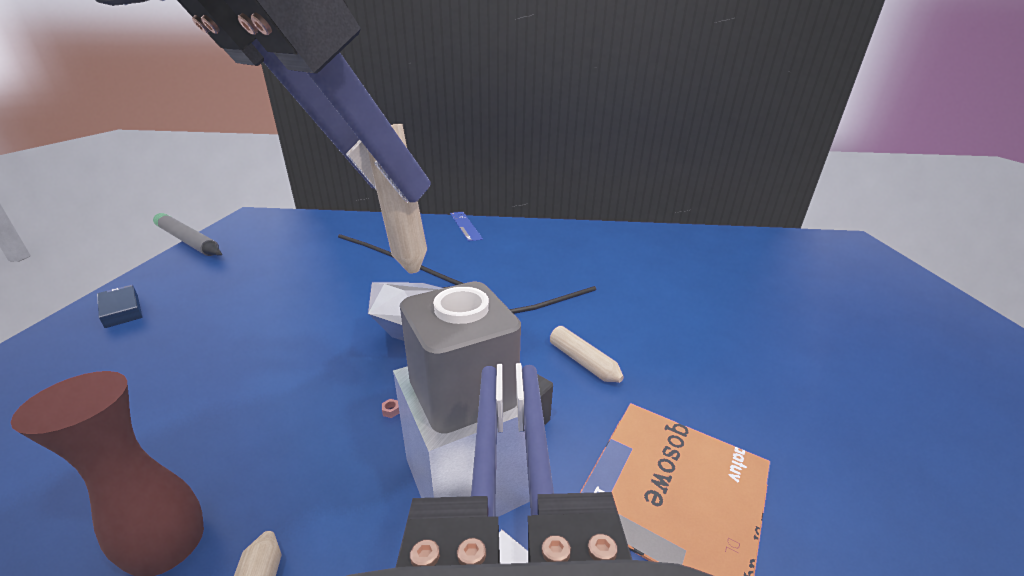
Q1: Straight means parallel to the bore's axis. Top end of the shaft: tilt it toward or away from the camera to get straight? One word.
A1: toward

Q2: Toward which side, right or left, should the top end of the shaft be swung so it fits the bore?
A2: right

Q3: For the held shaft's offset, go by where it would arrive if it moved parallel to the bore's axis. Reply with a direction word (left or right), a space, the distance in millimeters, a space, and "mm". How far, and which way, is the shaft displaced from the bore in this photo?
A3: left 18.3 mm

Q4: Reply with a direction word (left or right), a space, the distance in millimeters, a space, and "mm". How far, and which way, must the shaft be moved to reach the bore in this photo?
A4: right 18.3 mm

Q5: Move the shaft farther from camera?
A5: No

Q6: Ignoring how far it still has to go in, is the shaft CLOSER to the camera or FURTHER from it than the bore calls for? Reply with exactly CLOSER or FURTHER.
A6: FURTHER

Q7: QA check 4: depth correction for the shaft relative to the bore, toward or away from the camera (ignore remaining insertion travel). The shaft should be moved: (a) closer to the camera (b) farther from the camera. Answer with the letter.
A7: a
